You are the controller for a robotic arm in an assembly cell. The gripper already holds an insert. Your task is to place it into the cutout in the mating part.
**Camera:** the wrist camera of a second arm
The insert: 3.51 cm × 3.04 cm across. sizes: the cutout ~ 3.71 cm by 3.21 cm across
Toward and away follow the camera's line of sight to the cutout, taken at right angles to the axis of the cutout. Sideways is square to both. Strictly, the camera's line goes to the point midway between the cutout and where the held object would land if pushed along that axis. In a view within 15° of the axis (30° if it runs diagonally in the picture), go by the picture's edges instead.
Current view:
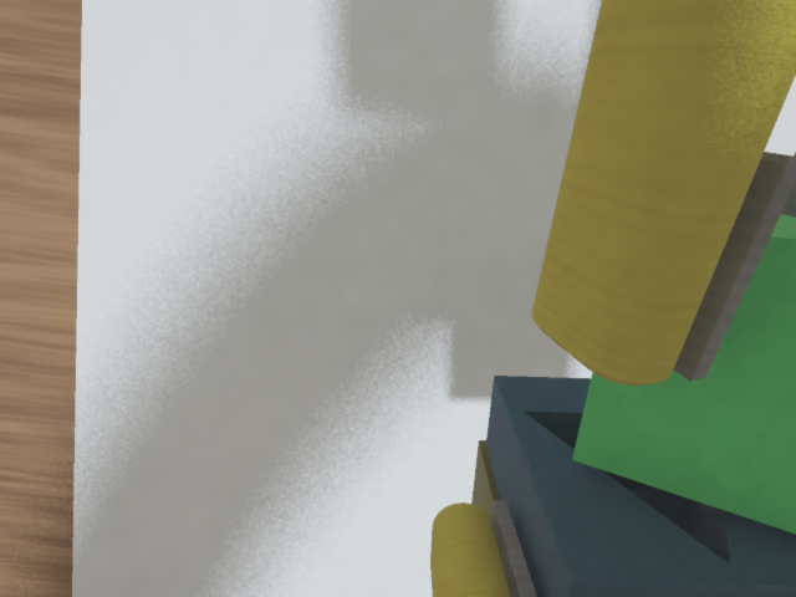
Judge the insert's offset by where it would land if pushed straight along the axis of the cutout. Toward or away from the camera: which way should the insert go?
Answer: Away from the camera

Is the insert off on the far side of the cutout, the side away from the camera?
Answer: No

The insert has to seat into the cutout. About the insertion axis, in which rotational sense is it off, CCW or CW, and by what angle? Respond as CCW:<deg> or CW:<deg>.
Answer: CCW:34

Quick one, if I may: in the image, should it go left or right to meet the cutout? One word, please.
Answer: left

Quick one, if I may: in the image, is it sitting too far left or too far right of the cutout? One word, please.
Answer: right

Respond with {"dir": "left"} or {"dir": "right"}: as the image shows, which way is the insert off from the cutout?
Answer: {"dir": "right"}
